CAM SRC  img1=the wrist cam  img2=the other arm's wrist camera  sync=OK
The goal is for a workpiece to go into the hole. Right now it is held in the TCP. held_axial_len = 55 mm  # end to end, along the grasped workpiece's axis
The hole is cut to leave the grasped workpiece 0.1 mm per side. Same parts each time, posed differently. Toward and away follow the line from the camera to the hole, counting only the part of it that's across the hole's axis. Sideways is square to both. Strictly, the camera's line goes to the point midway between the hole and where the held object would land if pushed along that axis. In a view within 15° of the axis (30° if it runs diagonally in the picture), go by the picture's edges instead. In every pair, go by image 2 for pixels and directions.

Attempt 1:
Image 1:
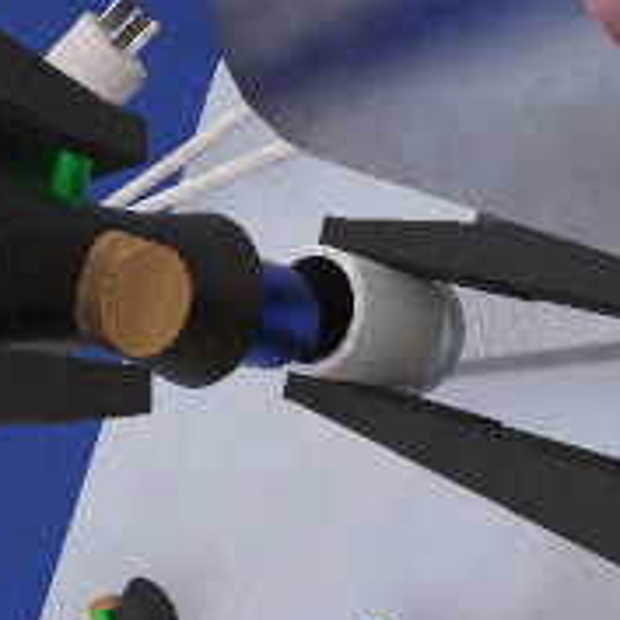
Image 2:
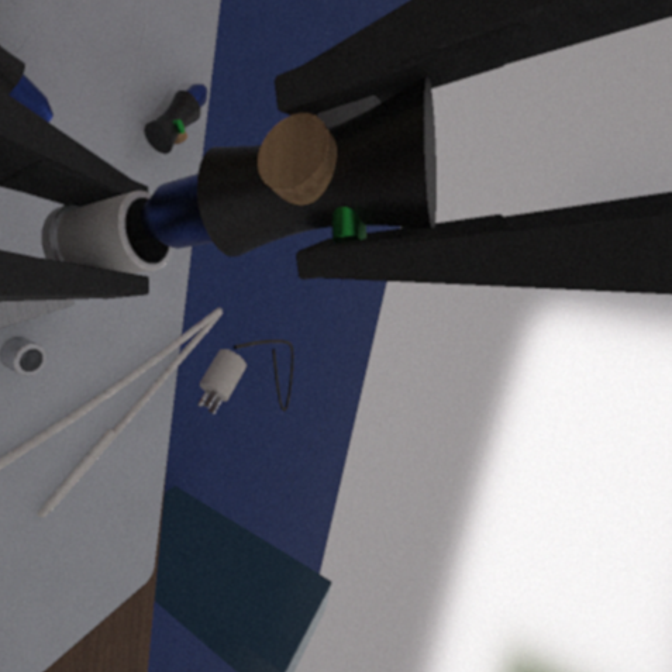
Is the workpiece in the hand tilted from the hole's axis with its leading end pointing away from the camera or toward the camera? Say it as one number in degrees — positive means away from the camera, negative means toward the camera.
0

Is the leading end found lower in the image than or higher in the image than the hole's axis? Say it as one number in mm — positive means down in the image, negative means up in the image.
-2.0

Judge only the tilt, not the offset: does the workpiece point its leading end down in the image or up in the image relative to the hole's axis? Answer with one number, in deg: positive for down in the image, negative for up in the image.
0

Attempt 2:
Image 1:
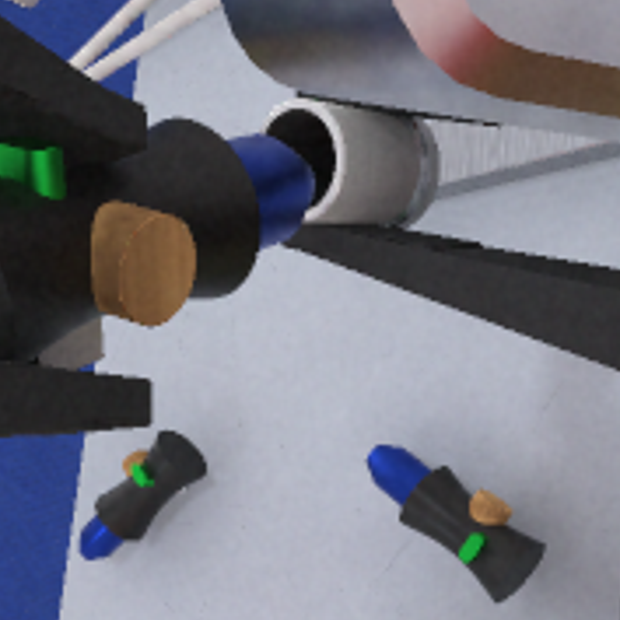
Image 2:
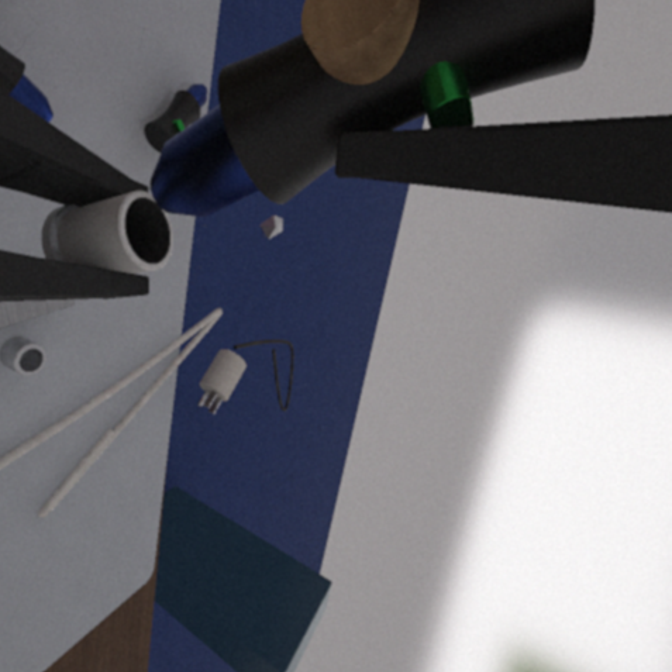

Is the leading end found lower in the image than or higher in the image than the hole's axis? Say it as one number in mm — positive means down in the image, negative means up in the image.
-6.2

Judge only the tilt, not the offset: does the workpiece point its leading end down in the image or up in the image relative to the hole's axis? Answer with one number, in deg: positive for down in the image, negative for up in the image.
12

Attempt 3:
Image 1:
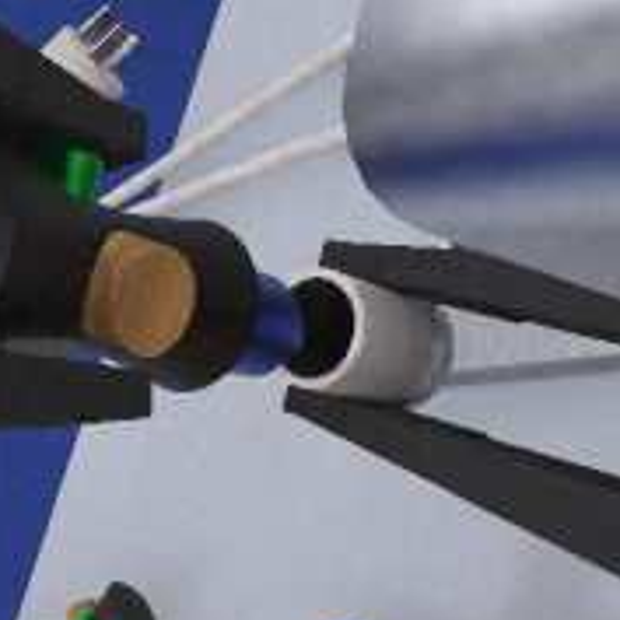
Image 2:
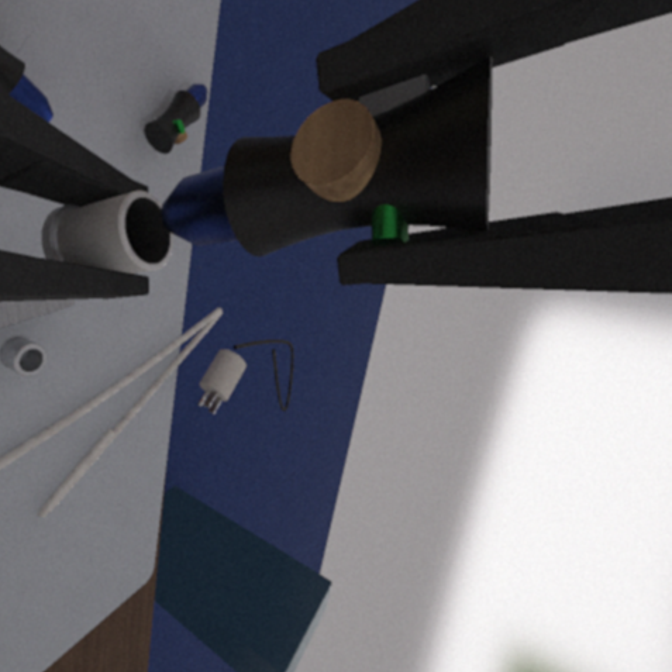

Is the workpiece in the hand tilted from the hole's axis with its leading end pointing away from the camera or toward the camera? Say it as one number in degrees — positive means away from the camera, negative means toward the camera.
3

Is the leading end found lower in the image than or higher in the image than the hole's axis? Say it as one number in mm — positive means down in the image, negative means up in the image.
-1.9

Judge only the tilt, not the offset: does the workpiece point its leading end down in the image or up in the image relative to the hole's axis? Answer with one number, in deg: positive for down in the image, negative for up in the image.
0

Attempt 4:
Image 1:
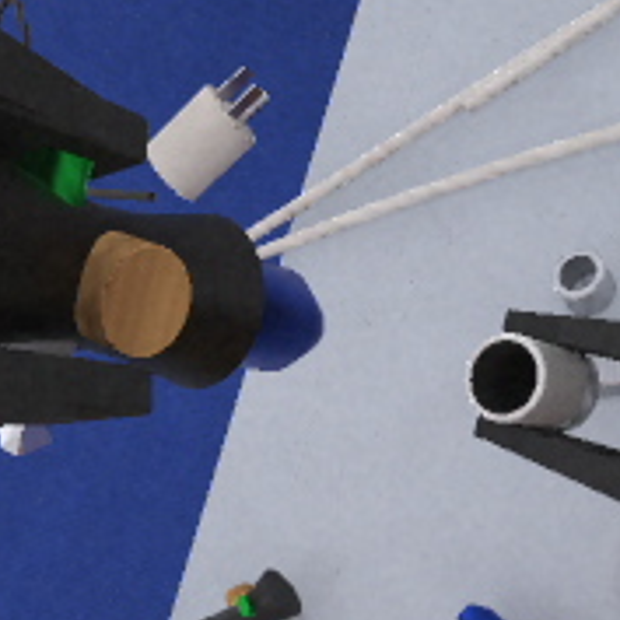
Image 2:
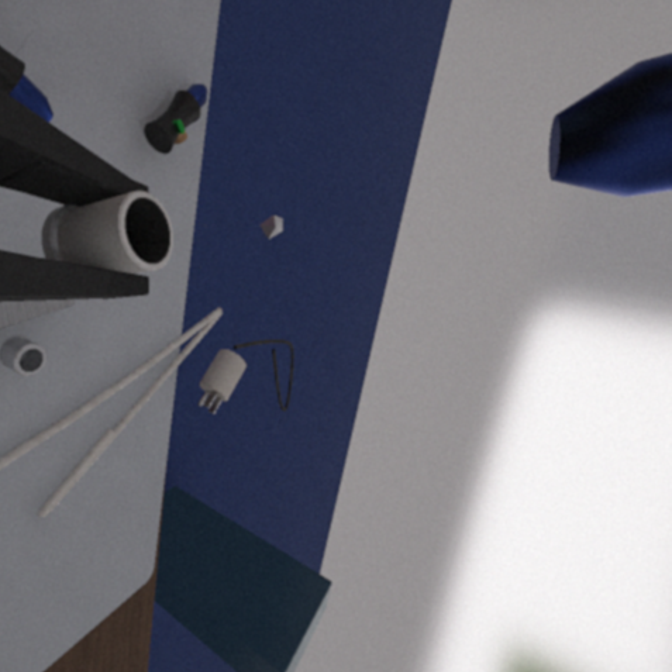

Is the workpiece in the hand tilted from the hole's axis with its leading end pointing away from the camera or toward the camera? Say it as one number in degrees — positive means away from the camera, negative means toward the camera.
0

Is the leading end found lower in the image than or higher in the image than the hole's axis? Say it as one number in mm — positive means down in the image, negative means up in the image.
0.0

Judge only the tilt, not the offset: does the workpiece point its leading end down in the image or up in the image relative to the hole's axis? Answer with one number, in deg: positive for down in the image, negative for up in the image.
0
